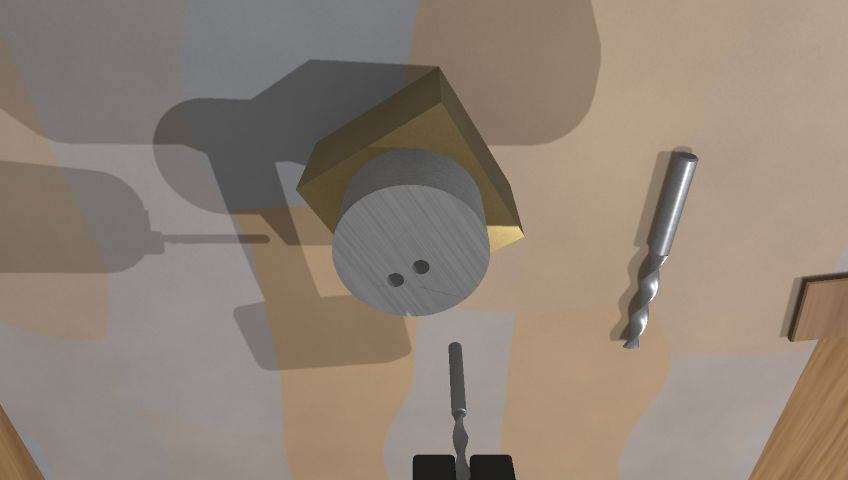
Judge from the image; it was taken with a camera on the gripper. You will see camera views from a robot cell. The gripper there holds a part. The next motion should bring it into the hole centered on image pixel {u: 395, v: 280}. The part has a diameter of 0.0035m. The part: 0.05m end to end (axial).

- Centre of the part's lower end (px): (455,346)
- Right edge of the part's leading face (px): (461,346)
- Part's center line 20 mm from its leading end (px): (458,406)
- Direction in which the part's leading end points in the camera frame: [0.01, -0.53, 0.84]
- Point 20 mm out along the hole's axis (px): (390,335)
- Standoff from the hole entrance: 1.0 mm
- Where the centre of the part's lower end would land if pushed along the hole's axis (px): (454,343)
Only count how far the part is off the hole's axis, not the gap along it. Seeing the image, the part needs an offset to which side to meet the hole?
The left
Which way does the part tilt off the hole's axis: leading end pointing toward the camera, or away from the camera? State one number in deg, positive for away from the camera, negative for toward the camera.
0.0
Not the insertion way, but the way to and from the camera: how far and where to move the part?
20.6 mm closer to the camera
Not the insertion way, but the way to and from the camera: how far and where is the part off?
20.6 mm too far from the camera
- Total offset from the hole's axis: 25.5 mm
